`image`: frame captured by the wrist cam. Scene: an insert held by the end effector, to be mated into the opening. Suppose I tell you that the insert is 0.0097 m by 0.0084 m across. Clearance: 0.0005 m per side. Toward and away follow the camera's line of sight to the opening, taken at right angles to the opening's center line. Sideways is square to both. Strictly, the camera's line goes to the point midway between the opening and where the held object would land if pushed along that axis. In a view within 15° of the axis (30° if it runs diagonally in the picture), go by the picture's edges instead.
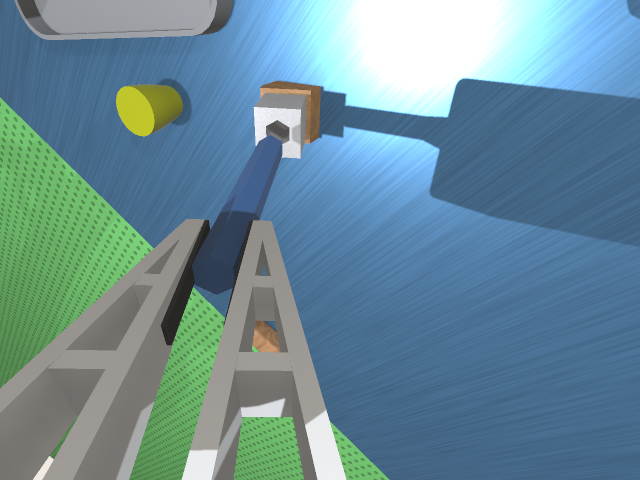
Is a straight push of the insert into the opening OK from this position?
Yes. It's lined up and straight, so guide it straight in.
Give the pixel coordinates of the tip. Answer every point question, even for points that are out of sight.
(270, 147)
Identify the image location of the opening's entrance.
(277, 133)
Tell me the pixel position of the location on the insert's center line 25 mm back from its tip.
(258, 175)
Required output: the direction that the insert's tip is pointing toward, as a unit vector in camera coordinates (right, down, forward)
[0.04, -0.54, 0.84]
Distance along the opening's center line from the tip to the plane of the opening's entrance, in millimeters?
17.4 mm
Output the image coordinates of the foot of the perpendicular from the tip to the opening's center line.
(270, 147)
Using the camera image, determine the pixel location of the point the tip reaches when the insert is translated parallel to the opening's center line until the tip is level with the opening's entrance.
(277, 133)
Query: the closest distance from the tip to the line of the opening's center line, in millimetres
0.0
